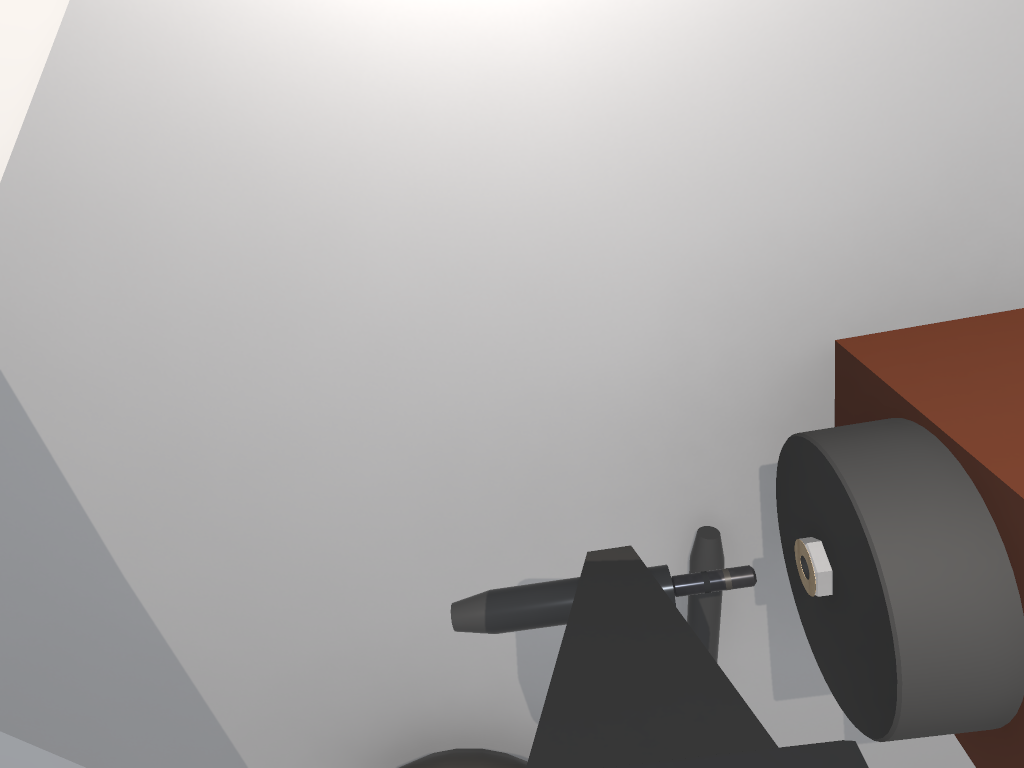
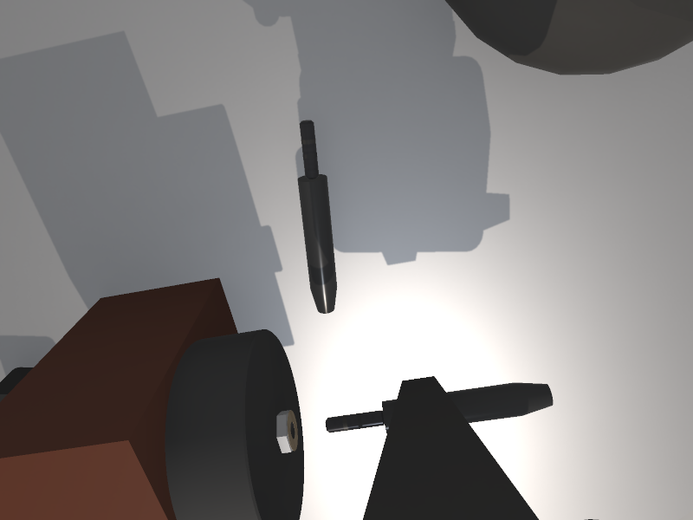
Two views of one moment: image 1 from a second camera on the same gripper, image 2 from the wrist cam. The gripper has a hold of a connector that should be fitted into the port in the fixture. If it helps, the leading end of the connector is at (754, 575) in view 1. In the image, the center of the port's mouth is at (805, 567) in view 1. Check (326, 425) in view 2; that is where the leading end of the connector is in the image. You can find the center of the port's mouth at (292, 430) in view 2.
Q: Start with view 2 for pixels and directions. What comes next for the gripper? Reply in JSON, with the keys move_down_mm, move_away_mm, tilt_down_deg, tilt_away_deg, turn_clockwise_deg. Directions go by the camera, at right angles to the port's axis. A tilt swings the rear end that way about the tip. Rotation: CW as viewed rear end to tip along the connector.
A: {"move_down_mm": 0.0, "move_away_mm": 0.1, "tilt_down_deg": 0, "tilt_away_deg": 0, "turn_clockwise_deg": 0}
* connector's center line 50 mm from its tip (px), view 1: (465, 615)
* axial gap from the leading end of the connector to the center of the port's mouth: 8.4 mm
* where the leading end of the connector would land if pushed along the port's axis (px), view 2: (292, 430)
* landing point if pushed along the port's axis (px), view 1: (805, 568)
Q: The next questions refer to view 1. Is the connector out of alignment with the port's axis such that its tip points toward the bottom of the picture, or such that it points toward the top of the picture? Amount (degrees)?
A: 0.0 degrees
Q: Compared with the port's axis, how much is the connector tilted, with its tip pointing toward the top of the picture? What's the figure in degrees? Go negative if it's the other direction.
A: 0.0
